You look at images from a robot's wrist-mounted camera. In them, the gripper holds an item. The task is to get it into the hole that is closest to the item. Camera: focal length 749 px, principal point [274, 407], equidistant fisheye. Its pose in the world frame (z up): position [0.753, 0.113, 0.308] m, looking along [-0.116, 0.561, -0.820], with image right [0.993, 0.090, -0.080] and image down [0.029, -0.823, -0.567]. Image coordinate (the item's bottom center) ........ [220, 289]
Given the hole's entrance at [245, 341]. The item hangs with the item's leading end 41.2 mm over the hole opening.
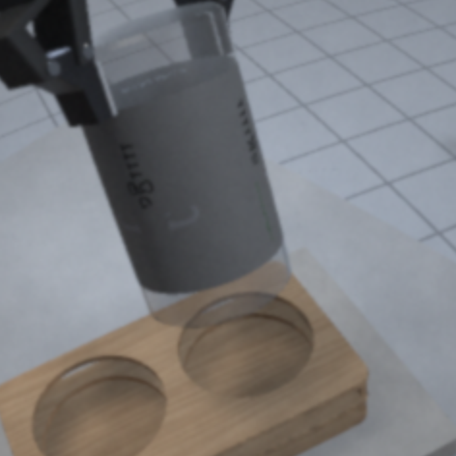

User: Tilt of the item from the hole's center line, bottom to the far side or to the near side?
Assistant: near side

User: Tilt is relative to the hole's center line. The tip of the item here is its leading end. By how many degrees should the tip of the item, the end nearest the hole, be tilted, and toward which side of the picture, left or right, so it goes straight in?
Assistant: 6° to the left

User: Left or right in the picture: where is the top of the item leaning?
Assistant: Left

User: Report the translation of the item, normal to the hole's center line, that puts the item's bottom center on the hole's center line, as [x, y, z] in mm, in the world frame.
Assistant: [5.2, 6.3, 0.0]

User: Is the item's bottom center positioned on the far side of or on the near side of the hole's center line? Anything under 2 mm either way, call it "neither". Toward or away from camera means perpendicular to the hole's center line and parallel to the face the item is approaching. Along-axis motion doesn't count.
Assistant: near side

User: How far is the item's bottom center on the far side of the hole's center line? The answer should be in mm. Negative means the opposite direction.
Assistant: -4.8

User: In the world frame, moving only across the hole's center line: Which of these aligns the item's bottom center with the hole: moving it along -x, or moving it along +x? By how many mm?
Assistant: 5.2 mm +x

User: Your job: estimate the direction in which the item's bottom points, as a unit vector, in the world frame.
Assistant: [0.18, -0.27, -0.95]

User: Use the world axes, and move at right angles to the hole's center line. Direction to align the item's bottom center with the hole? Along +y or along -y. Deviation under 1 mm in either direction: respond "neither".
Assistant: +y

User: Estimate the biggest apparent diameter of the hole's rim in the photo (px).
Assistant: 137

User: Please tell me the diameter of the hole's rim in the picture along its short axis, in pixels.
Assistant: 104

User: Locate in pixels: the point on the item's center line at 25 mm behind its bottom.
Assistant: [203, 235]

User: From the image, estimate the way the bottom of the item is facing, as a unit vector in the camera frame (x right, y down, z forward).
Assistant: [0.23, 0.77, 0.60]

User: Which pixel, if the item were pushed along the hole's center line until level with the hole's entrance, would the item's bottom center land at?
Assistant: [232, 352]

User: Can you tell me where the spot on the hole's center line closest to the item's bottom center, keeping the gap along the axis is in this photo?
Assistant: [234, 278]
